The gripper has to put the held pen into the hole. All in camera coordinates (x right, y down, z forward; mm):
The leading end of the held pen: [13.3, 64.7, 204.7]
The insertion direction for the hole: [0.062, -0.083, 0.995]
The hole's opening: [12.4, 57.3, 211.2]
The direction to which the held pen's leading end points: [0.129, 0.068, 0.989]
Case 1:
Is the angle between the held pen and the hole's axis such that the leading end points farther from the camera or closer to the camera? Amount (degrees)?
farther, 8.7°
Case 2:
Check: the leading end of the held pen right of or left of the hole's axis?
right
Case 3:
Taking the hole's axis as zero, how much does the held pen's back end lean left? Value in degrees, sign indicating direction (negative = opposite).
3.8
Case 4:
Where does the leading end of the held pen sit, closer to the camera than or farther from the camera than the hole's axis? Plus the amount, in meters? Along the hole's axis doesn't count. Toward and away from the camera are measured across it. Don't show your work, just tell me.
farther, 0.007 m
